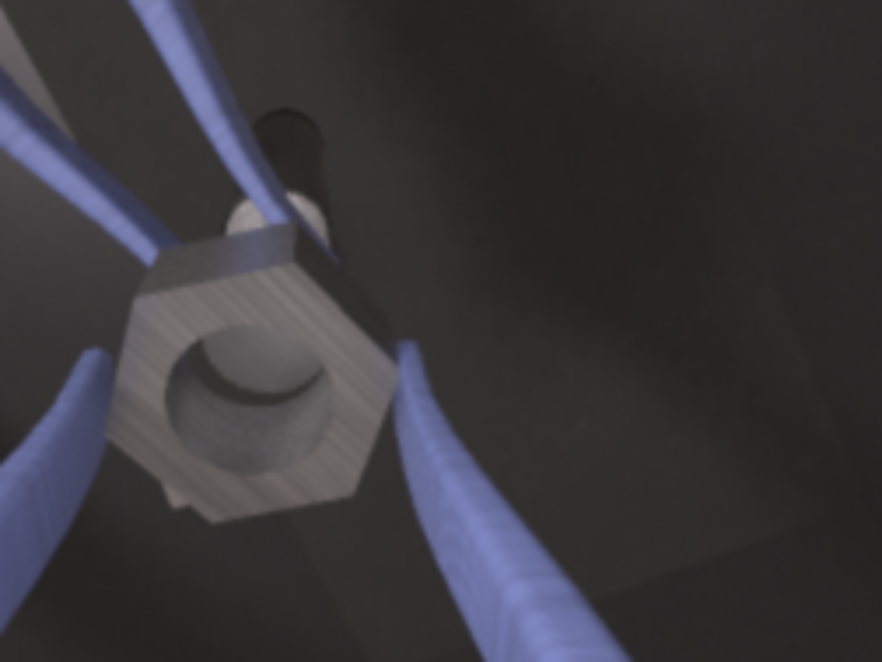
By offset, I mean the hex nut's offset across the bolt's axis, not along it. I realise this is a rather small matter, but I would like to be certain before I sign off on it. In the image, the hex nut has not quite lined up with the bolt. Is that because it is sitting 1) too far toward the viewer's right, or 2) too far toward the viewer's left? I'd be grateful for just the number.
2
